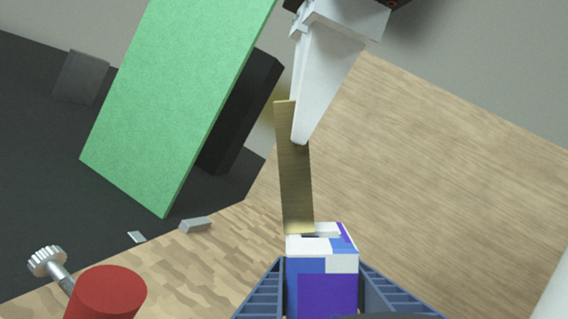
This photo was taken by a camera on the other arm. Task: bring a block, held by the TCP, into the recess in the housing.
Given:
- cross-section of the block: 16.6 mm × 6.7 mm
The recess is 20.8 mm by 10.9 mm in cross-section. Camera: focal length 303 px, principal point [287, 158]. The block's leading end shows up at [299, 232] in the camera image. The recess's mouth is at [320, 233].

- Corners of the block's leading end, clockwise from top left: [285, 231], [313, 229], [313, 232], [285, 234]
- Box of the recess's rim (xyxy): [300, 229, 341, 237]
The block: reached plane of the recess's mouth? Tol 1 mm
Yes
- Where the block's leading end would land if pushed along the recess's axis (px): [299, 233]
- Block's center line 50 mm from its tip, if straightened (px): [299, 139]
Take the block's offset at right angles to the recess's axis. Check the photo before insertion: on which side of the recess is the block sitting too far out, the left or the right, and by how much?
The left, 11.2 mm
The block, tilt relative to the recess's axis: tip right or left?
Right
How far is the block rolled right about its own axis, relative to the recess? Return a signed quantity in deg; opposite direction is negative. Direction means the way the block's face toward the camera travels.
-1.2
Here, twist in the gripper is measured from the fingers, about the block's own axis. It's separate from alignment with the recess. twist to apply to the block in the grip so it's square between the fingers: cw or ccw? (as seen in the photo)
ccw
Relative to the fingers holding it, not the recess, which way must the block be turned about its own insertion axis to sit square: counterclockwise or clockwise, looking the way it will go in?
Counterclockwise
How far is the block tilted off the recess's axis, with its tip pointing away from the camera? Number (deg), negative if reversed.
-0.2
